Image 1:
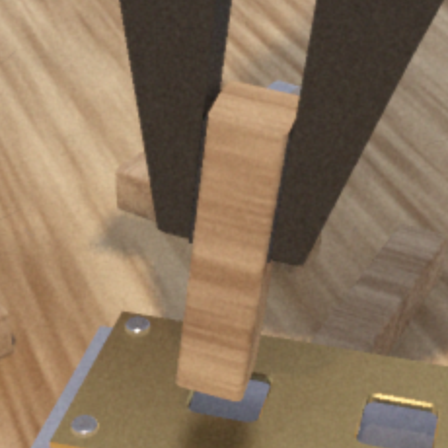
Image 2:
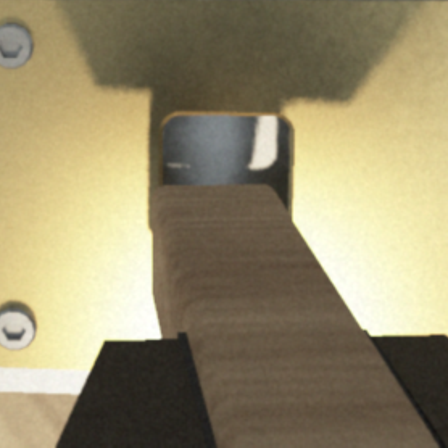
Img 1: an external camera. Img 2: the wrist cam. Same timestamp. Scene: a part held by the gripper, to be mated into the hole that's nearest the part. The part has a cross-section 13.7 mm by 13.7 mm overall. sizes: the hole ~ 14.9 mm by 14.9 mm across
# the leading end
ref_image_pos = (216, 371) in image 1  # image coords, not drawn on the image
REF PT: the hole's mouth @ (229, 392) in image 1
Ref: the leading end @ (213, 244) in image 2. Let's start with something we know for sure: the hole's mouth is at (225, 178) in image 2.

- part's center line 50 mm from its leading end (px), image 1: (248, 161)
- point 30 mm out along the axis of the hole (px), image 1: (232, 274)
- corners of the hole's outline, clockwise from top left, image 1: (204, 364), (272, 377), (256, 422), (185, 408)
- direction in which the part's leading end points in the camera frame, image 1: [-0.09, 0.74, 0.67]
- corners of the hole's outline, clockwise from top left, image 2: (163, 115), (291, 117), (288, 240), (162, 238)
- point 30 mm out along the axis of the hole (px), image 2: (237, 261)
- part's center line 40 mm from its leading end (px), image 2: (285, 425)
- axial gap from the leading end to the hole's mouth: 9 mm
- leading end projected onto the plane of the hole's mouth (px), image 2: (211, 220)
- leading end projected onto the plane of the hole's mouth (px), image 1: (215, 406)
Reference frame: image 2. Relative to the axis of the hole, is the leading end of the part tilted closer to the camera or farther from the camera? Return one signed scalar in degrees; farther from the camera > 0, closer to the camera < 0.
-3
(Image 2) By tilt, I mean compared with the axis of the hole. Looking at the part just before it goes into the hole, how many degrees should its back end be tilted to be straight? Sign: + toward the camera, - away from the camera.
+3°
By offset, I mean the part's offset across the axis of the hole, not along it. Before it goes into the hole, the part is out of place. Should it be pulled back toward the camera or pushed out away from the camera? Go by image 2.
Pulled back
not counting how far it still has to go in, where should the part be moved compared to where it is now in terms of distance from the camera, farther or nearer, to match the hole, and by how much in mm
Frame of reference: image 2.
nearer, 5 mm
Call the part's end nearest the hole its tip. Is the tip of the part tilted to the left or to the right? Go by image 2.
The tip is tilted to the left.
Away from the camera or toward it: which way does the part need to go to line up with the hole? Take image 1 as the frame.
away
